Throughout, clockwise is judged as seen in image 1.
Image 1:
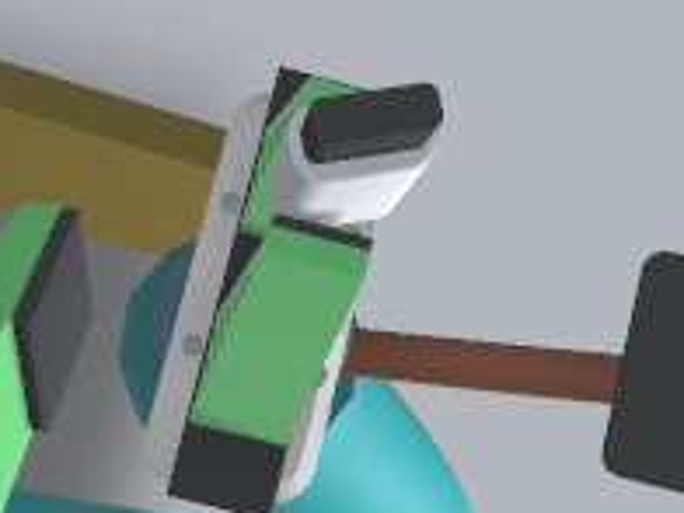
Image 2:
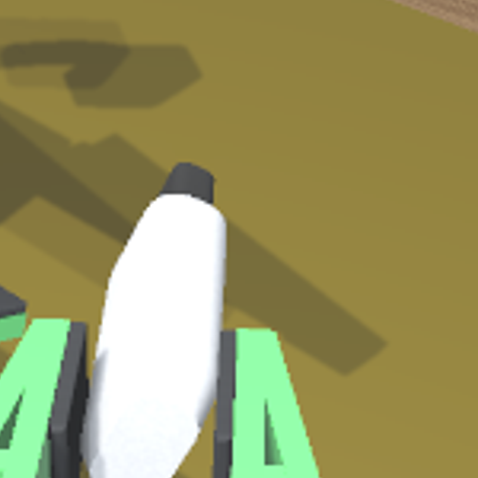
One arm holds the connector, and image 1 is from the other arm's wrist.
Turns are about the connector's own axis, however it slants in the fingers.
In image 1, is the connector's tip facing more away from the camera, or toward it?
Toward
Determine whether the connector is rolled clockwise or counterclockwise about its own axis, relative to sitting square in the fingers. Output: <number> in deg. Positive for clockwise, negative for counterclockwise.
-24
